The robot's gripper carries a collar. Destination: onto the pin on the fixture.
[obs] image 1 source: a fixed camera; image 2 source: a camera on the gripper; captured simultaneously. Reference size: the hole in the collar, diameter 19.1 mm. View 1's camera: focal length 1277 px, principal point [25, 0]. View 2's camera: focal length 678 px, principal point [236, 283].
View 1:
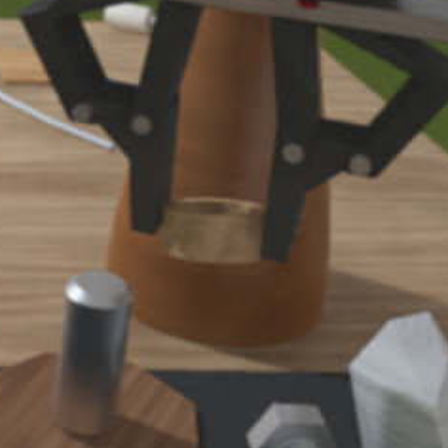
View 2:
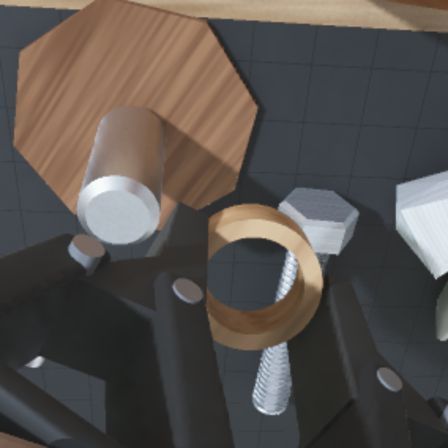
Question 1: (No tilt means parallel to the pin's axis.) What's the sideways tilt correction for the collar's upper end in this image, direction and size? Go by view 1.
Right, 6°

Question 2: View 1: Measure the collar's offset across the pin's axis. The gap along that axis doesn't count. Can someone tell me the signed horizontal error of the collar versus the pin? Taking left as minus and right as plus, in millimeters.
+26.6 mm

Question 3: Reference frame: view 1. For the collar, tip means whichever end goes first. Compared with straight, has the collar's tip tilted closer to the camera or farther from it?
Closer to the camera.

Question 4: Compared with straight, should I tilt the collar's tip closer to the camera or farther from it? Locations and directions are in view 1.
Farther from the camera.
